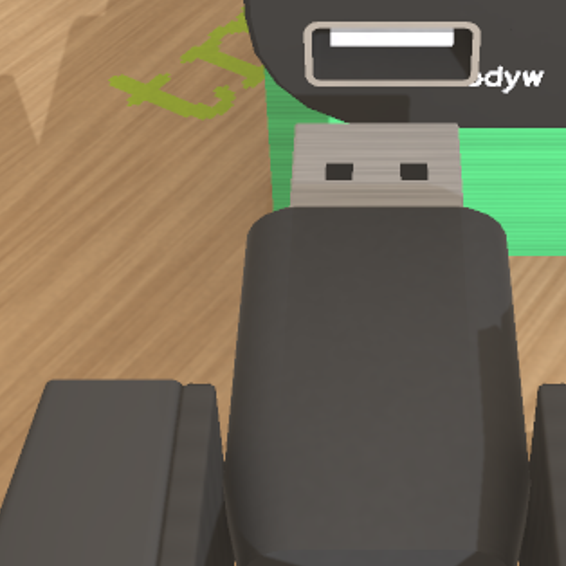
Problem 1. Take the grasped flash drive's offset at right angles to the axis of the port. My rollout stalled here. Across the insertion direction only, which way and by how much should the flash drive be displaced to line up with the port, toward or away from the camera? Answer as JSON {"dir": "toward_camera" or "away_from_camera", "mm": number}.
{"dir": "toward_camera", "mm": 1.6}

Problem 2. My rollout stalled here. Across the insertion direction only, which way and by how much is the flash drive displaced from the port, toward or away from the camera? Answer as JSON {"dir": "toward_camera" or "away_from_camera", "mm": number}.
{"dir": "away_from_camera", "mm": 1.6}

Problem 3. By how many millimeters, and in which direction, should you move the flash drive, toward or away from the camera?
1.6 mm toward the camera

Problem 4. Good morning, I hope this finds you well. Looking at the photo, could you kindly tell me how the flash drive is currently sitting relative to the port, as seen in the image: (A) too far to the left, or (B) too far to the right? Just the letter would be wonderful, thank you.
A

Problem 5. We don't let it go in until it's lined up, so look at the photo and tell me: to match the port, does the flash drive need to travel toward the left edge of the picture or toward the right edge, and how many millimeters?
Toward the right edge, 1.2 mm
